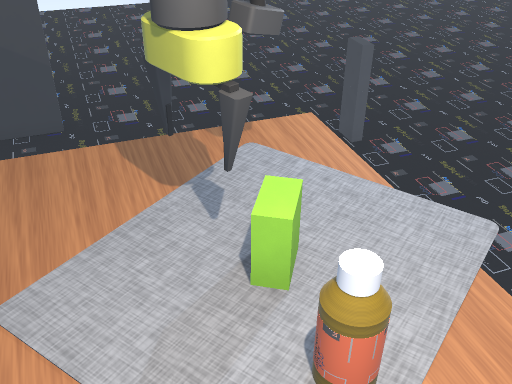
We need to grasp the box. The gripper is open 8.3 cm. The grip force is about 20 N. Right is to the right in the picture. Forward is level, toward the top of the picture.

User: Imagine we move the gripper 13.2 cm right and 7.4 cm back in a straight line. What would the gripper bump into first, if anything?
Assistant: Nothing
